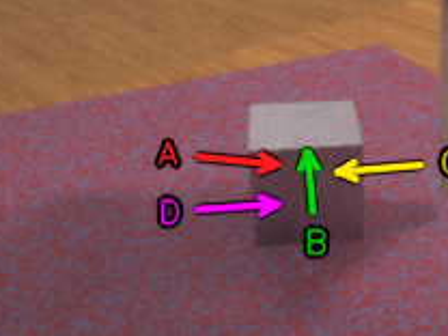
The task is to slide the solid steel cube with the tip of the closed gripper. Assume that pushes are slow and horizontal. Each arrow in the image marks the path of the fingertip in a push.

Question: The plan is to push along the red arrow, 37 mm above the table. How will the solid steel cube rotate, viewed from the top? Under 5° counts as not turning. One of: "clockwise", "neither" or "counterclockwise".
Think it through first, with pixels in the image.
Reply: The push goes from (198, 156) to (277, 164).
In the image, it goes mostly right.
The center of mass is at (306, 170). Projected to the push's height, it's at (304, 140).
The push's line passes below the center of mass.
Pushing right, below the center of mass, turns it counterclockwise.
Answer: counterclockwise
